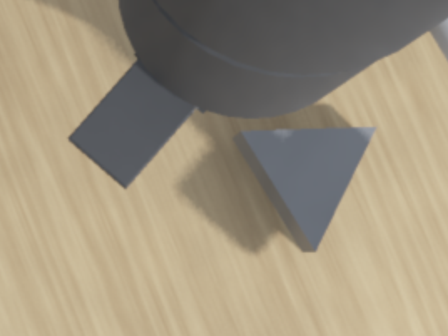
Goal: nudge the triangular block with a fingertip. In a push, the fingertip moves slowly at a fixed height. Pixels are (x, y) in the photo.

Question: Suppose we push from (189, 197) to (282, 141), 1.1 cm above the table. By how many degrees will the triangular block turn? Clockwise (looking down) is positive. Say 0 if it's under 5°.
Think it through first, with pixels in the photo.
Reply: In the photo, it goes mostly right.
The center of mass is at (304, 172).
The push's line passes above the center of mass.
Pushing right, above the center of mass, turns it clockwise.
Answer: 35
